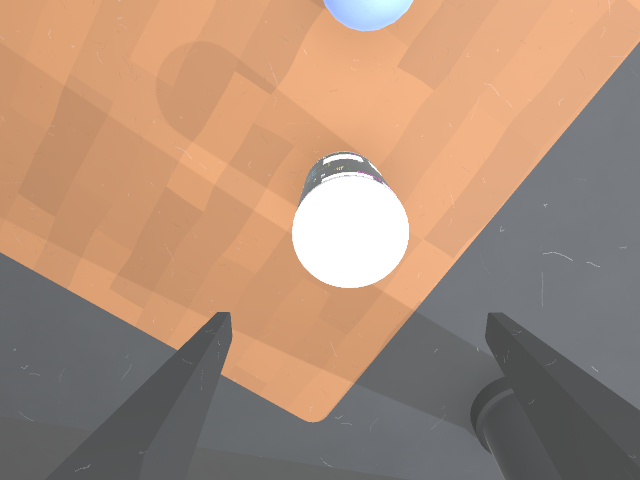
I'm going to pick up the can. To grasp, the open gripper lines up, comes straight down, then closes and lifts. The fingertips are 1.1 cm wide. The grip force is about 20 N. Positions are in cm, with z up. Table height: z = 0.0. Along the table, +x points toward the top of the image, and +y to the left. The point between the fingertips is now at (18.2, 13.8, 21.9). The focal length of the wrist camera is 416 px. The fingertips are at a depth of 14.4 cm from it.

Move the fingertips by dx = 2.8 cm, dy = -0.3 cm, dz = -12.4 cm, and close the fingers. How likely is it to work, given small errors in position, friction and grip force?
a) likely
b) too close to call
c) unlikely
b

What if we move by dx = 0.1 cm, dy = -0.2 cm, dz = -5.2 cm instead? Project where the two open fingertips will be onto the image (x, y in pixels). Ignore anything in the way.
(259, 265) and (450, 264)

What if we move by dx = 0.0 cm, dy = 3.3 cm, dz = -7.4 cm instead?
(199, 251) and (369, 251)

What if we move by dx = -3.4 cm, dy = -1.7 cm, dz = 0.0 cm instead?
(282, 405) and (520, 407)
